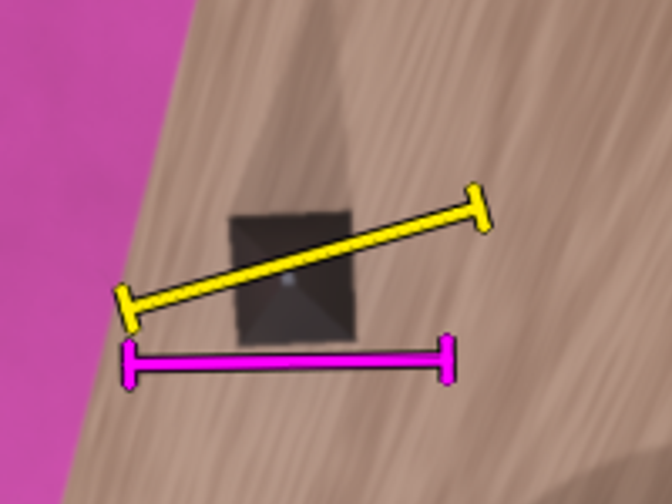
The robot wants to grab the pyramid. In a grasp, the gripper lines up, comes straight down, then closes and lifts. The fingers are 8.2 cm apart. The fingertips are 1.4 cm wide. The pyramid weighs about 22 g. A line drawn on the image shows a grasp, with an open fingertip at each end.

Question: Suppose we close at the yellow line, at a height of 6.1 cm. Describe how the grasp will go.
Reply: The fingers miss it, and close on air.
